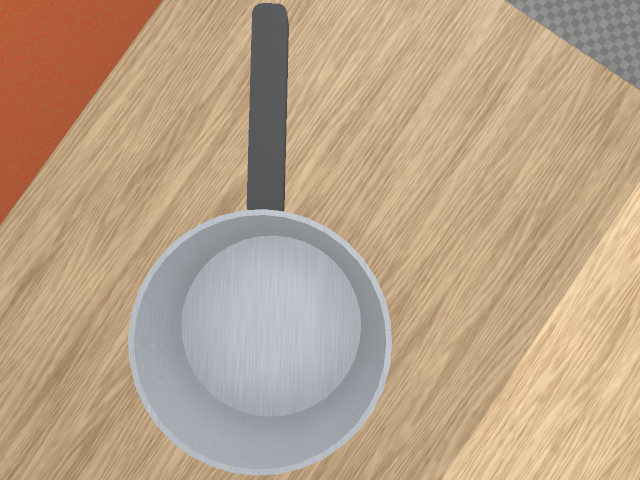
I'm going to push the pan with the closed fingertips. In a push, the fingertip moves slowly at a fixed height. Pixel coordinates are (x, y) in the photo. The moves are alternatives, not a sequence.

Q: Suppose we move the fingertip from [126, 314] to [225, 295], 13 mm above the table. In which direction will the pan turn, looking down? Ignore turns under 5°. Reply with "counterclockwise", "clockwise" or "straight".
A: clockwise

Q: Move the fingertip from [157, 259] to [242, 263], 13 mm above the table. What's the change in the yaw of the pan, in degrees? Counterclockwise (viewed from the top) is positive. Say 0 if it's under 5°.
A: -16

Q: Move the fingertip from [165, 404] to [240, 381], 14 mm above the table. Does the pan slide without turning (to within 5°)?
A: No.

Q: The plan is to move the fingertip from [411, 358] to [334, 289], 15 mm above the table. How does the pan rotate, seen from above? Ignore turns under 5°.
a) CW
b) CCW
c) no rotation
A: b

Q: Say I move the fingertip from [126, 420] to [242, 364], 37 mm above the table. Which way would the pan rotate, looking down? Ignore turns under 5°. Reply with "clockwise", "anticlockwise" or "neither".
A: anticlockwise
